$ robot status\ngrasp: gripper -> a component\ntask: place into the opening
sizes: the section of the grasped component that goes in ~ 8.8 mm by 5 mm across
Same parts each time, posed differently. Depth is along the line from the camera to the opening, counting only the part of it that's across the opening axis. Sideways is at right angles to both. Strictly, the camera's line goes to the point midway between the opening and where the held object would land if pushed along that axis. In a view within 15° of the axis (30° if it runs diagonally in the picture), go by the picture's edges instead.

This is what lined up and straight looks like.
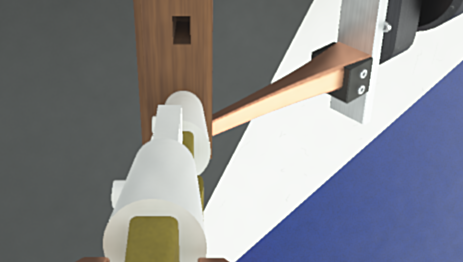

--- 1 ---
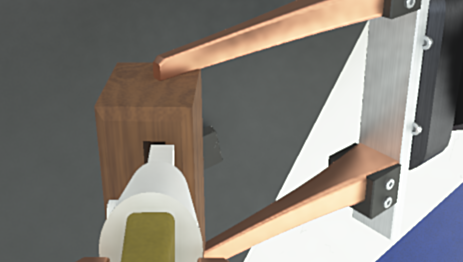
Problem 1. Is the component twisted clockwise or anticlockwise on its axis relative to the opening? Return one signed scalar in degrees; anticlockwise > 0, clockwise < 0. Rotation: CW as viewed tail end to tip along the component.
-1

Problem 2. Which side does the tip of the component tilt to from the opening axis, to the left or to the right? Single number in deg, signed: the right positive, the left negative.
-2

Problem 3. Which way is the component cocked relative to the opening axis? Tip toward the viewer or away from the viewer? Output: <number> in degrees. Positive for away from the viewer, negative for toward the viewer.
10

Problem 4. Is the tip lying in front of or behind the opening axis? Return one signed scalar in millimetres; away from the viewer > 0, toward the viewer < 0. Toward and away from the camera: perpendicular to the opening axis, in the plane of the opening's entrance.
-1.7
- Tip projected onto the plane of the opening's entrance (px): x=164, y=154
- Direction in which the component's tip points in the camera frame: [-0.04, -0.22, 0.97]

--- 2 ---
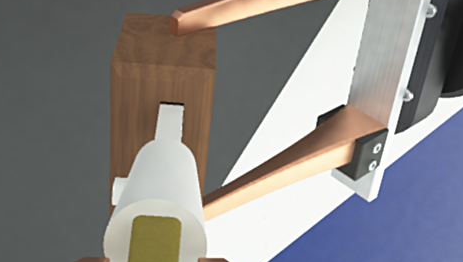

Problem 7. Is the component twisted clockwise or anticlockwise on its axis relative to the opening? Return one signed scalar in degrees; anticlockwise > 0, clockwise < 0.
0

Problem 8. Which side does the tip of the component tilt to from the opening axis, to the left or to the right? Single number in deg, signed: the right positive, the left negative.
0

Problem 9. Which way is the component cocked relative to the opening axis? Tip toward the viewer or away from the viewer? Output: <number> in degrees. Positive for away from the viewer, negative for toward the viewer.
0

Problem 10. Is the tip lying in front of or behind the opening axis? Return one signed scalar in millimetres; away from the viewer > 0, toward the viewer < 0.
0.0
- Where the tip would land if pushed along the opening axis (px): x=171, y=119
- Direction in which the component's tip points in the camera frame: [-0.01, -0.47, 0.88]

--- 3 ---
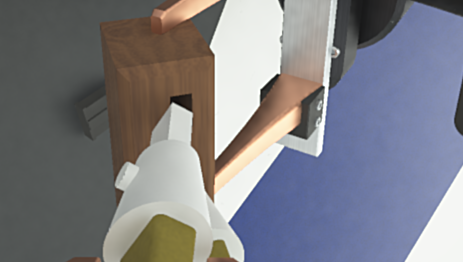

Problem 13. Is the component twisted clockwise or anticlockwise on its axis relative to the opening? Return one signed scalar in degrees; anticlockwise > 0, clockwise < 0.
-32

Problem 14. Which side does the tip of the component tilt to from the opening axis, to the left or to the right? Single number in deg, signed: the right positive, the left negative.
17

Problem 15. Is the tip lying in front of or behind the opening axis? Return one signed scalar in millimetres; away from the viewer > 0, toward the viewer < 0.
-2.5
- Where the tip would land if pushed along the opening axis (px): x=166, y=108
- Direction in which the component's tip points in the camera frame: [-0.01, -0.47, 0.88]

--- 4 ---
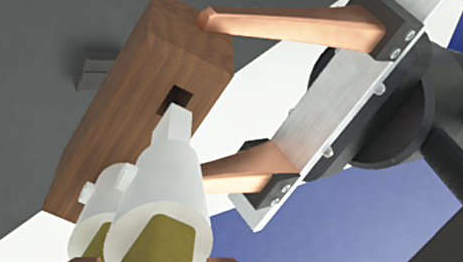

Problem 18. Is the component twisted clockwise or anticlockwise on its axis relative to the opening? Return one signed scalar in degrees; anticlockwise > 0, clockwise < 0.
0

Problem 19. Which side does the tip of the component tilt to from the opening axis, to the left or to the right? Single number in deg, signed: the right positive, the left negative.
0

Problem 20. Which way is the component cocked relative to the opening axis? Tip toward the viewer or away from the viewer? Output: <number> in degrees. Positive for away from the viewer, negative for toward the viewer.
0

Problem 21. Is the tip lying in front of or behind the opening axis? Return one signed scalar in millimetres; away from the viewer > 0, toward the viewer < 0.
0.0
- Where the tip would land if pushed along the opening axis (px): x=174, y=103
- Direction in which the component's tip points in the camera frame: [-0.01, -0.47, 0.88]

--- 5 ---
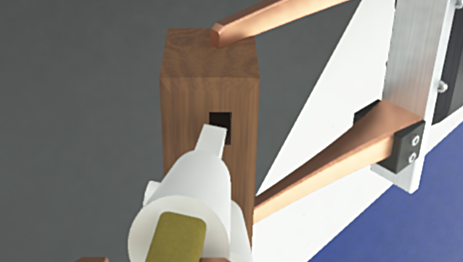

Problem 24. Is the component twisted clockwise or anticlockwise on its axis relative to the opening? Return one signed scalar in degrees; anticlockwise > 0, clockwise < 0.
-8

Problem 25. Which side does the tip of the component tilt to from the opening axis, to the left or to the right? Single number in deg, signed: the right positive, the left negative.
8

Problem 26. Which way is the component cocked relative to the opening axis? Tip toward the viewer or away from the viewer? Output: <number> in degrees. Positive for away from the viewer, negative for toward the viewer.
8

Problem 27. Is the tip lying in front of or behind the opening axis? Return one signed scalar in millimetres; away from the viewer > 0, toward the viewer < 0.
0.2
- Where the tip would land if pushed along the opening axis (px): x=212, y=129
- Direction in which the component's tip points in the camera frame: [0.14, -0.34, 0.93]

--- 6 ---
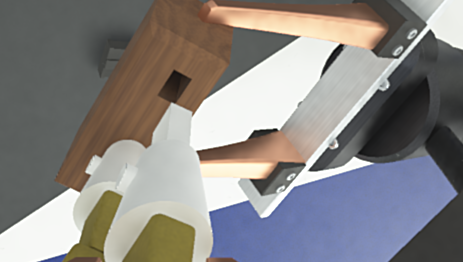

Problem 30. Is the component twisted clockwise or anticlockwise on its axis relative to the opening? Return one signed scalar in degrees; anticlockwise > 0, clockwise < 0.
1

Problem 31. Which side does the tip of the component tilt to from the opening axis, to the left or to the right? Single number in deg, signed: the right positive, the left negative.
-4

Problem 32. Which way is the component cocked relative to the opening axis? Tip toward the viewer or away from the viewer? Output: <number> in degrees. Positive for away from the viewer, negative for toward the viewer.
1

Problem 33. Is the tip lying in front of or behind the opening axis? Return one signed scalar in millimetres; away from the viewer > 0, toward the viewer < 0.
-4.0
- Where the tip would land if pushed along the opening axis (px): x=183, y=75
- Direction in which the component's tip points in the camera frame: [-0.01, -0.47, 0.88]

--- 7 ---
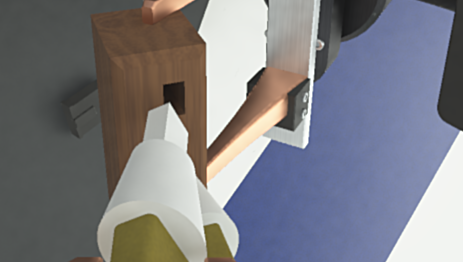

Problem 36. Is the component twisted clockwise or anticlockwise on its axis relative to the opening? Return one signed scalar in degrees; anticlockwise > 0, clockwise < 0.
26

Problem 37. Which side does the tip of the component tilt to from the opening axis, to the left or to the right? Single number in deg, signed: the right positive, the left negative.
18

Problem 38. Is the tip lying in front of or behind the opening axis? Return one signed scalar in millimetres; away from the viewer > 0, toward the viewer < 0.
-1.6
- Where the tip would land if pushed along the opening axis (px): x=158, y=101
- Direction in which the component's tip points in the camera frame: [-0.01, -0.47, 0.88]
